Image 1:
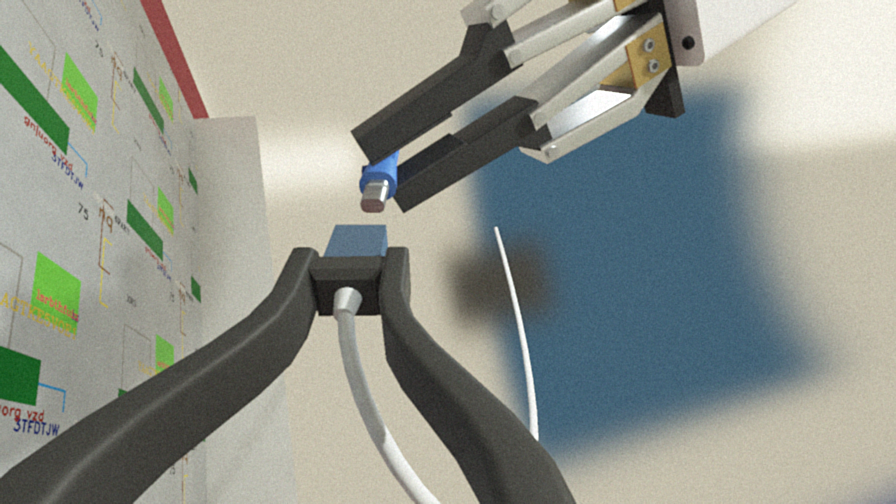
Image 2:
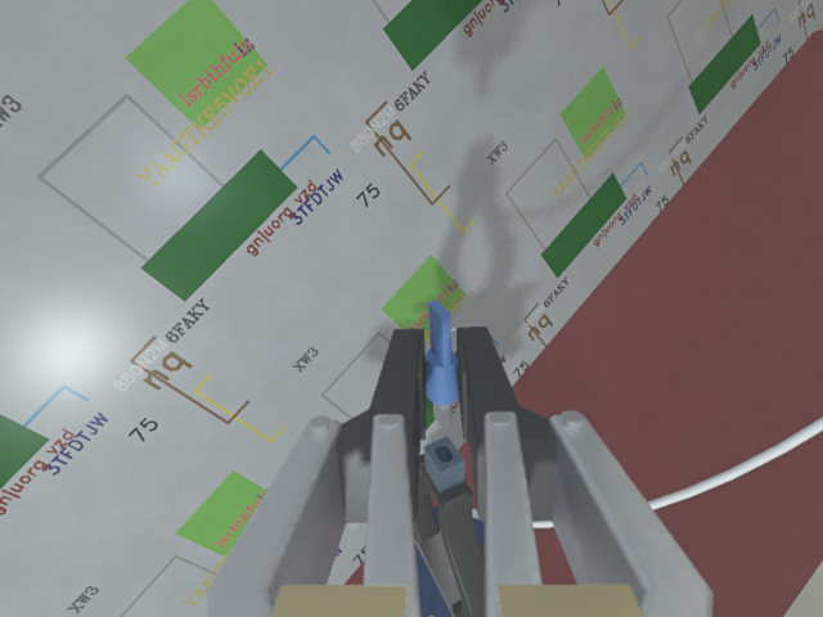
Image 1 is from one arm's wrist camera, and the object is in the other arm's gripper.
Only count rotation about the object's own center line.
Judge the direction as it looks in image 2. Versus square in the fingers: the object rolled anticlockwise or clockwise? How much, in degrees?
27.7° anticlockwise

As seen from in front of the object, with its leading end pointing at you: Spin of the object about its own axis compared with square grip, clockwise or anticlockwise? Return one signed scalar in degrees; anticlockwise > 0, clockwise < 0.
-27.7

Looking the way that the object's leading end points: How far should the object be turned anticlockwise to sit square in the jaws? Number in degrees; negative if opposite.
-27.7

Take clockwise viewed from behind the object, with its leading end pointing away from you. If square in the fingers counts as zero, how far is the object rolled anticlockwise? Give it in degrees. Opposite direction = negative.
27.7
